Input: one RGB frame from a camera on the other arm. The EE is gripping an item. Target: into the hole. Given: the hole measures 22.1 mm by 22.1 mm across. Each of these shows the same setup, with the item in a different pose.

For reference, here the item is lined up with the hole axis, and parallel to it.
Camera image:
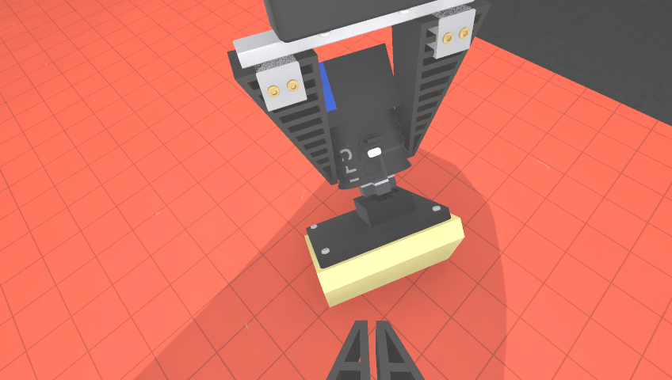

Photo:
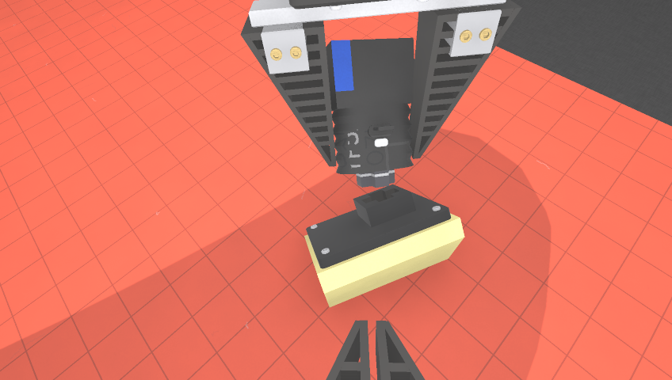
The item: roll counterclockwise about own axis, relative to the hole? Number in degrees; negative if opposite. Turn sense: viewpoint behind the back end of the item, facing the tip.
2

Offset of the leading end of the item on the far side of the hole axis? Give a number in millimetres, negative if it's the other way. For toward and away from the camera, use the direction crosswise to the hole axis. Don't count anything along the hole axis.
-2.4
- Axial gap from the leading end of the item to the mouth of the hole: 8.2 mm

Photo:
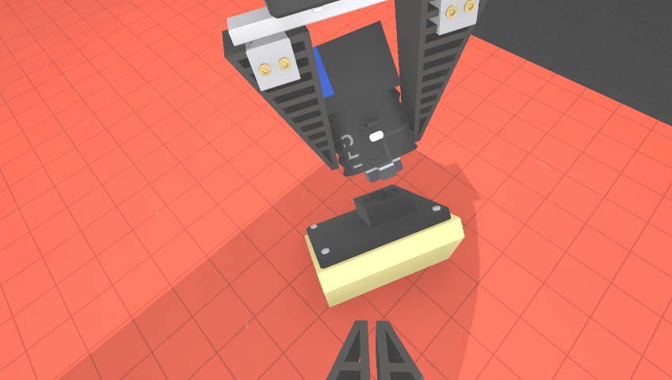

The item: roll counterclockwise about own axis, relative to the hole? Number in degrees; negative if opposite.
-4

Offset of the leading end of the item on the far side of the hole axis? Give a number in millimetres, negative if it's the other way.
-2.1
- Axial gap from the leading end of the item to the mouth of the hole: 11.8 mm
